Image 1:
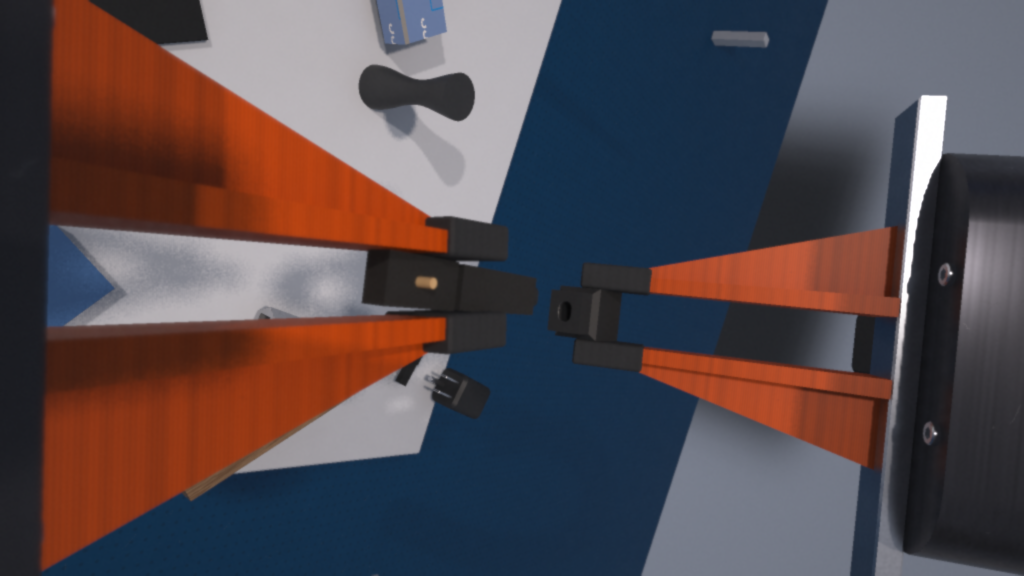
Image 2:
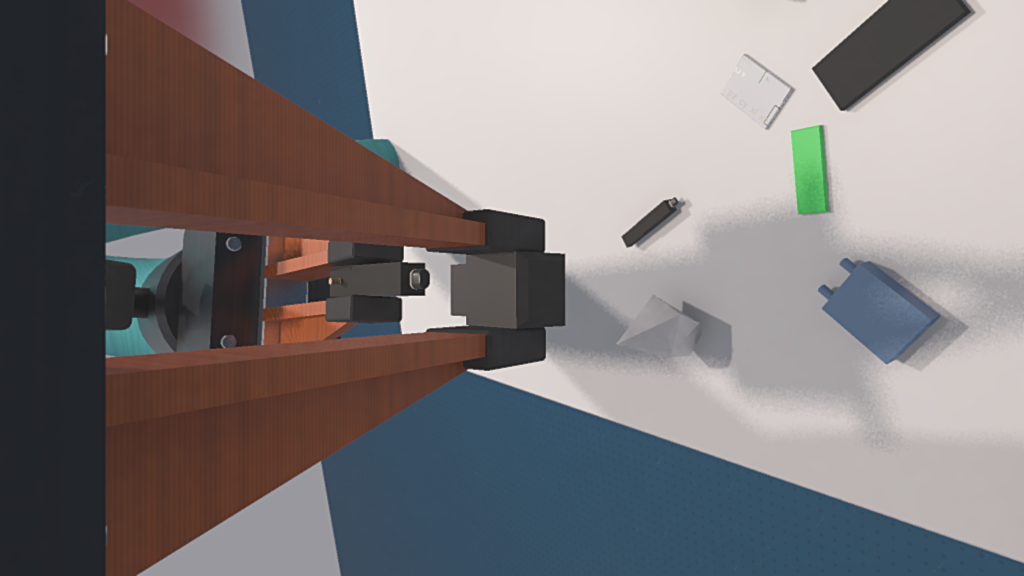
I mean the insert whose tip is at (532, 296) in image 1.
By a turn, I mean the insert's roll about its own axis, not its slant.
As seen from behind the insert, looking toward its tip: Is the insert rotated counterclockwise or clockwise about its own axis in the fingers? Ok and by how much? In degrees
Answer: 4° clockwise
